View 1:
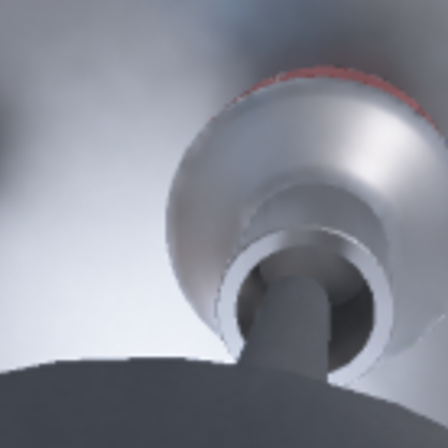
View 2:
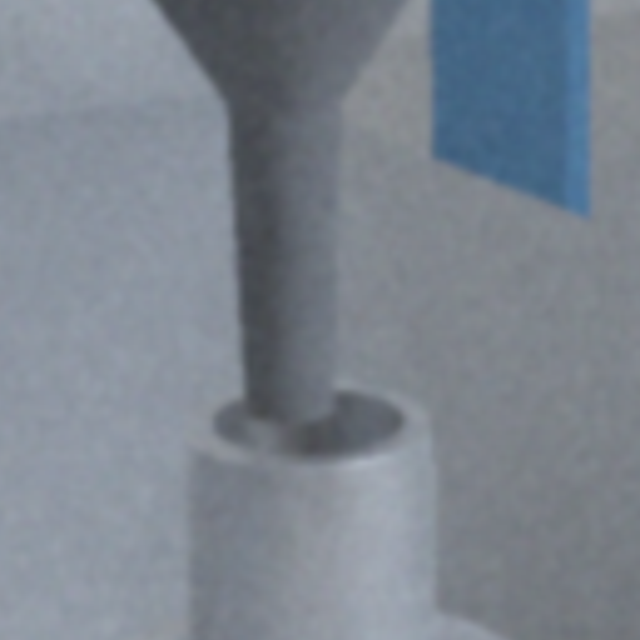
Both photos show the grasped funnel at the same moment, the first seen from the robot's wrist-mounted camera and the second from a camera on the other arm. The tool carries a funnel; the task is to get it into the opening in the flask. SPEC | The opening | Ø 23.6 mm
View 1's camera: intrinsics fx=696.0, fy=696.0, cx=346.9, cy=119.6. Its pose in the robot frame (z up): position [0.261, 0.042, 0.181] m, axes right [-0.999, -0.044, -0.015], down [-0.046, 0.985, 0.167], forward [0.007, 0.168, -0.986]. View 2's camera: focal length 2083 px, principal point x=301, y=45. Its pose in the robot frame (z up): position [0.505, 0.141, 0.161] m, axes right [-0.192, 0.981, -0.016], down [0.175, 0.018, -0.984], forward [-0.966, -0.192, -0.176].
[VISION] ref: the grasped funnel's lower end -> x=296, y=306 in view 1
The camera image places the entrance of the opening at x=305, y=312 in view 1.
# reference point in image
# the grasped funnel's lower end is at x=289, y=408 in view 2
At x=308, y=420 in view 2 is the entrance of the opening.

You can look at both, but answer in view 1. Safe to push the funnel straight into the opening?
Yes. It's lined up and straight, so slide it straight in.
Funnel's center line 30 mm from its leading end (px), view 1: x=273, y=411
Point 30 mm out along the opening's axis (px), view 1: x=287, y=417
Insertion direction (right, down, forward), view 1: [0.01, -0.17, 0.99]
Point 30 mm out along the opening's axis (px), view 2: x=304, y=179
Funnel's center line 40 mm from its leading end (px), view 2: x=283, y=82
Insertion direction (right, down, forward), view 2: [0.02, 0.98, 0.18]
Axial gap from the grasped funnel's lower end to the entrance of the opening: 2.0 mm
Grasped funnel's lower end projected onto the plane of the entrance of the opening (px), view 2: x=289, y=423
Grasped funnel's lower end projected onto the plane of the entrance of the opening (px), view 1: x=297, y=301
